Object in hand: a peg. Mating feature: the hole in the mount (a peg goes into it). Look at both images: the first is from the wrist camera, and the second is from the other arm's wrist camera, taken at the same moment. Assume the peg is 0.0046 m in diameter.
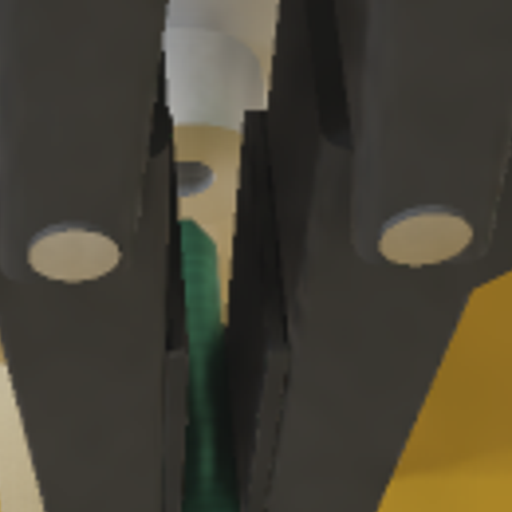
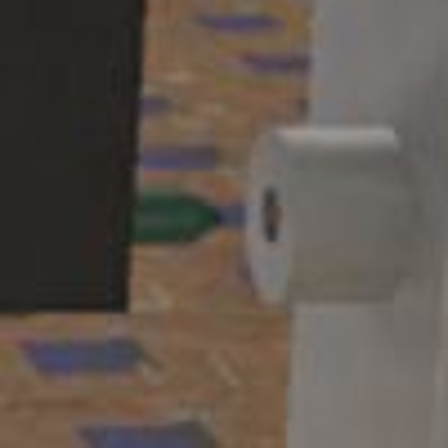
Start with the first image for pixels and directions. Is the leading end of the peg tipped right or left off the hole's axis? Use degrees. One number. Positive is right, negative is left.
0
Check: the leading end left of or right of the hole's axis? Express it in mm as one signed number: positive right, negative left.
-0.1
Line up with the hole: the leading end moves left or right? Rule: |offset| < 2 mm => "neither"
neither
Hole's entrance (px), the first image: (184, 178)
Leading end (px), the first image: (186, 222)
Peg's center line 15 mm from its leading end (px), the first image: (199, 380)
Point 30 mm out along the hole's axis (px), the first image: (208, 502)
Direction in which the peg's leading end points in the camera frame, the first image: [-0.03, -0.89, 0.46]
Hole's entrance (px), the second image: (270, 216)
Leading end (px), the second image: (221, 218)
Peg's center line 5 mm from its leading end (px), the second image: (163, 218)
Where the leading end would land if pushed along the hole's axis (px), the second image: (270, 218)
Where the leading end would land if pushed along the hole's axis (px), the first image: (183, 180)
